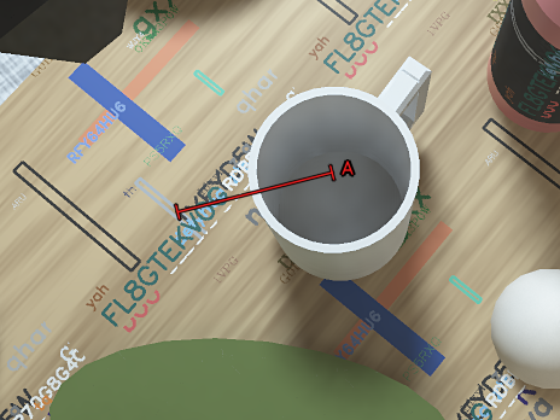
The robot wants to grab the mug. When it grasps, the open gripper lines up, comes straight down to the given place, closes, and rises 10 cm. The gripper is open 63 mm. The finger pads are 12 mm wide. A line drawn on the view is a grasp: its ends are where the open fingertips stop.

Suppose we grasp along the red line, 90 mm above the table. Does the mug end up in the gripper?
No.
